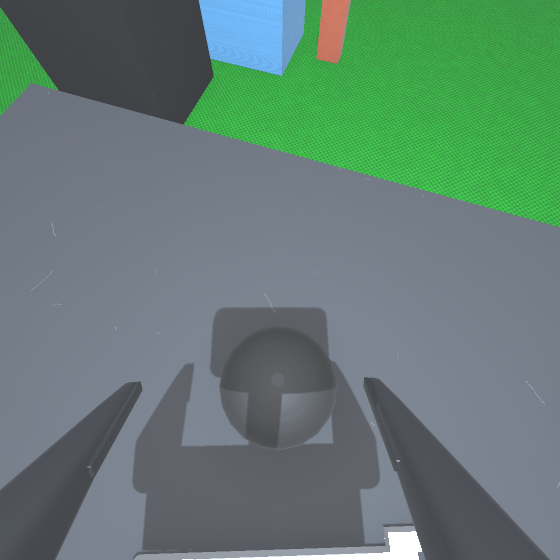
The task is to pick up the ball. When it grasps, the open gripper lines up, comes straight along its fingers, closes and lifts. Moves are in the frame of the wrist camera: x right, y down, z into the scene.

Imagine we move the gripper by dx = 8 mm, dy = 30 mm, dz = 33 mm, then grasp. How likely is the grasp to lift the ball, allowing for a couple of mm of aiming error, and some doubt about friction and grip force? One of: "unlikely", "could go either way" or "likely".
unlikely

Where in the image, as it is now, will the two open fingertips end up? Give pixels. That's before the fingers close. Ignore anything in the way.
(189, 425) and (361, 421)

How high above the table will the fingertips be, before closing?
47 mm
